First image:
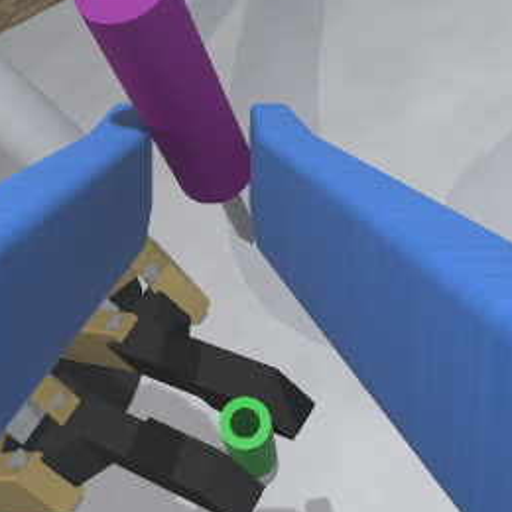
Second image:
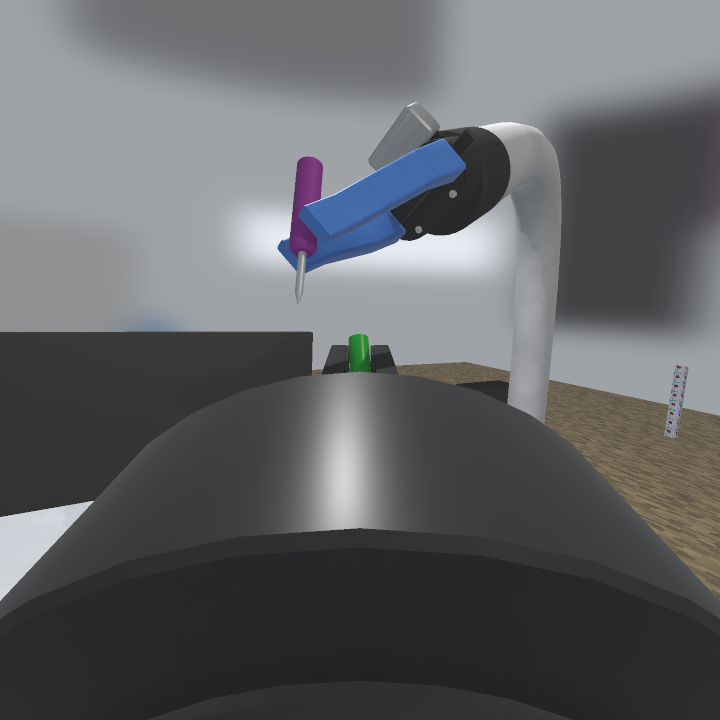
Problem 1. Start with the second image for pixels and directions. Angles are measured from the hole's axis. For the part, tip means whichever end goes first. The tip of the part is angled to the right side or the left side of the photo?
It is angled to the left side.
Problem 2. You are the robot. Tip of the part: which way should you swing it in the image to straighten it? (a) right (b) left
a
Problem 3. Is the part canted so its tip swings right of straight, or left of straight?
Left
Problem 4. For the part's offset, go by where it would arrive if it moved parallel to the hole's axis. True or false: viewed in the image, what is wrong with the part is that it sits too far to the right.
False
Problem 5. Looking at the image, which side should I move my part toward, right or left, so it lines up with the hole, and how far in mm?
Right, 26.2 mm
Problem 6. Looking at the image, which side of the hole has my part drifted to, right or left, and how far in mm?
Left, 26.2 mm
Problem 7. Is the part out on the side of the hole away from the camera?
No
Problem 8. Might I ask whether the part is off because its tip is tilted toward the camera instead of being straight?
No
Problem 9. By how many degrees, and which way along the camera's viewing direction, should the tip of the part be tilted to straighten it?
7° toward the camera
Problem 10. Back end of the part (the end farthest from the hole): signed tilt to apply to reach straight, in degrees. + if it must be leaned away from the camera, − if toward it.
7°
